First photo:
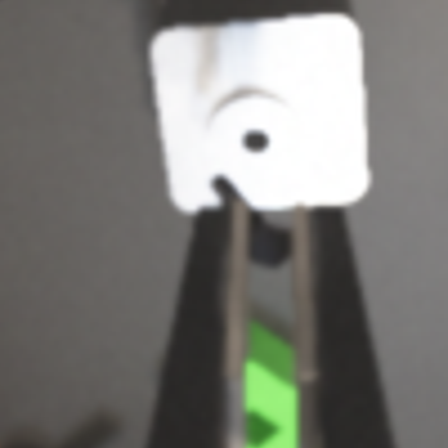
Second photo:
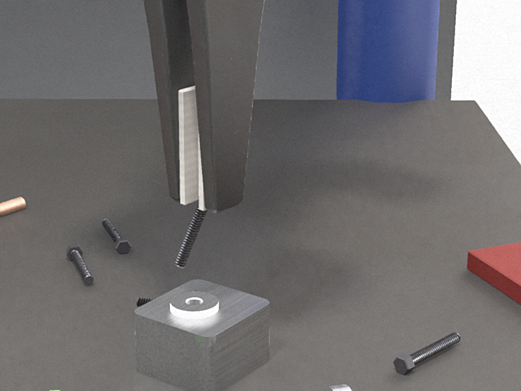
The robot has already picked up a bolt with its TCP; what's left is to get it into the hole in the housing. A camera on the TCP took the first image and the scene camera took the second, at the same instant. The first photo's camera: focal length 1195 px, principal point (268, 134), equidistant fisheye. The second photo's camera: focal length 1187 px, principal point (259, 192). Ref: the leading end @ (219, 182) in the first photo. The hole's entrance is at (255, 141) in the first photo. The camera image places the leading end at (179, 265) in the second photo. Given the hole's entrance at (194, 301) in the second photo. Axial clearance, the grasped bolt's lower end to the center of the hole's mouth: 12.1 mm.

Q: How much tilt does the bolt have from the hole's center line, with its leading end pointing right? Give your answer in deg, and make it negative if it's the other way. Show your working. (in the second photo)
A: Leading end at (179, 265)
20 mm back along its center line: (199, 214)
If it were straight, that would be at (178, 210)
The difference has a component of 21.3 px right
At about 2.97 px/mm, that's 21.3 / 2.97 = 7.2 mm
Its back end leans asin(7.2 / 20) = 21° that way, so its leading end points left
So: -21
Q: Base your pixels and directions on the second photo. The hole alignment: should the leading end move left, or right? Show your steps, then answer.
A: Leading end at (179, 265), hole at (194, 301)
Gap along the axis ≈ 12.1 mm
Pushed straight in, it lands at (179, 297)
Its miss has a component of 14.3 px left
Scale that way ≈ 2.9 px/mm
Offset = 14.3 / 2.9 = 4.9 mm
So: right
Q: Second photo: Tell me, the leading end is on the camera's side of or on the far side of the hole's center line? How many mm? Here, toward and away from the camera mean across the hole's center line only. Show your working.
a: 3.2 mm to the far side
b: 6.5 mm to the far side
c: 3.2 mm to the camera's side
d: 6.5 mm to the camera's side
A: The second photo: leading end at (179, 265), hole at (194, 301)
The first photo: leading end at (219, 182), hole at (255, 141)
Let g be the gap along the axis, d the offset away from the second photo's camera, and s the offset to the right in the second photo
s ≈ -4.9 mm
In the second photo it looks 12.4 mm out along the axis: 0.91 g + 0.42 d = 12.4
In the first photo it looks 7.0 mm out along the axis: 0.49 g - 0.61 d - 0.62 s = 7.0
Solving: g = 12.1 mm, d = 3.2 mm
So: a
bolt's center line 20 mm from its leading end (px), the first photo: (250, 220)
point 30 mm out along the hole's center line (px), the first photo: (253, 238)
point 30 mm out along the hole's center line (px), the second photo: (193, 219)
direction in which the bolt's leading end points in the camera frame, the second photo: [-0.37, 0.88, 0.31]
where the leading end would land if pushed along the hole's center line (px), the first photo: (222, 146)
